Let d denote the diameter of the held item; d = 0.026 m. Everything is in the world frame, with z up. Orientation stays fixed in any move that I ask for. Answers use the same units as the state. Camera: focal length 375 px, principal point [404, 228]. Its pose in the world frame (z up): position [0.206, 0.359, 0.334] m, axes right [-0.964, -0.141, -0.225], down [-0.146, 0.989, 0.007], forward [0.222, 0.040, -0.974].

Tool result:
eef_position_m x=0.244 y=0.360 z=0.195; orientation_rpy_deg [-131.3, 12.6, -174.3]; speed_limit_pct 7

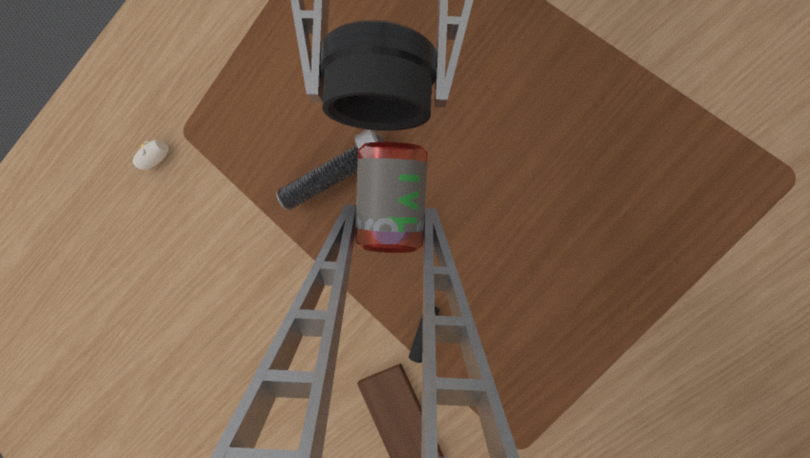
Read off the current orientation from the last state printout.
[-131.3, 12.6, -174.3]
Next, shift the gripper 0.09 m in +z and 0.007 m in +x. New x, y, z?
x=0.251 y=0.360 z=0.285
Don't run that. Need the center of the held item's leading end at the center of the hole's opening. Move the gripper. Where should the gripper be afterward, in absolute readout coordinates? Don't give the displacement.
x=0.251 y=0.349 z=0.197
